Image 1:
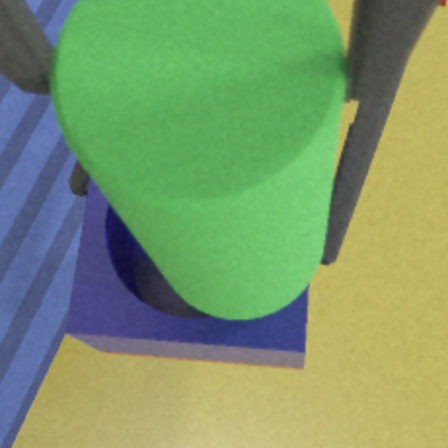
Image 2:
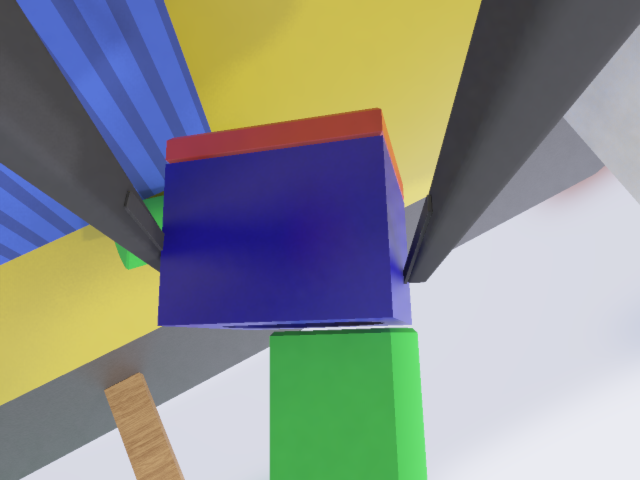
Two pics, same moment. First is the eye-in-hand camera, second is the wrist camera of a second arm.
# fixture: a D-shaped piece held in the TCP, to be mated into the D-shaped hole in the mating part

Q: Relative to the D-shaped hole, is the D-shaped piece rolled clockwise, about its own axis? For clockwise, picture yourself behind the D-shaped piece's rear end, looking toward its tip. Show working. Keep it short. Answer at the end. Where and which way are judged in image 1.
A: Across its tip, its midline runs from (160, 238) to (319, 226)
Matched to the D-shaped hole, that would run from (161, 226) to (319, 238)
So it's rolled about 8° counterclockwise
Answer: No

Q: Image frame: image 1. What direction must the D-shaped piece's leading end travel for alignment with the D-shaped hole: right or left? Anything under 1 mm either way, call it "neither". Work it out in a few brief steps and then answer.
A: Tip at (239, 232), D-shaped hole at (197, 222)
Gap along the axis ≈ 1.6 mm
Pushed straight in, it lands at (240, 233)
Its miss has a component of 43.4 px right
Scale that way ≈ 4.11 px/mm
Offset = 43.4 / 4.11 = 10.6 mm
Answer: Left

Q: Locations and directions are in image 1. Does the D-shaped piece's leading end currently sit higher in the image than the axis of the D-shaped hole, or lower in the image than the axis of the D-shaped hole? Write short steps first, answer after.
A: Tip at (239, 232), D-shaped hole at (197, 222)
Gap along the axis ≈ 1.6 mm
Pushed straight in, it lands at (240, 233)
Its miss has a component of 12.0 px down in the image
Scale that way ≈ 4.11 px/mm
Offset = 12.0 / 4.11 = 2.9 mm
Answer: Lower
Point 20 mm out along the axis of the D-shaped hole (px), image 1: (188, 201)
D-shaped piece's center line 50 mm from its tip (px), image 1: (225, 173)
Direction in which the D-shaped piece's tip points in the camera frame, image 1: [0.04, 0.42, 0.91]
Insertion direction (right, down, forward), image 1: [0.04, 0.42, 0.91]
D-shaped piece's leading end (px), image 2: (342, 330)
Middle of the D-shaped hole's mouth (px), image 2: (303, 325)
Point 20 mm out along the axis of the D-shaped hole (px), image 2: (304, 400)
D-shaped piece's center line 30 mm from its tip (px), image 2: (346, 445)
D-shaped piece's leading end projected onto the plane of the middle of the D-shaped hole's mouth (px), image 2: (342, 324)

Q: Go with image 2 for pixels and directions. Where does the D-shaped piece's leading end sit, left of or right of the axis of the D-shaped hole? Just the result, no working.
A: Right

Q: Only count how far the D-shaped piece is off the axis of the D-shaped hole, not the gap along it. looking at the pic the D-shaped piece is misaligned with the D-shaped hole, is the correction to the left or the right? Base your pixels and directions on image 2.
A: to the left
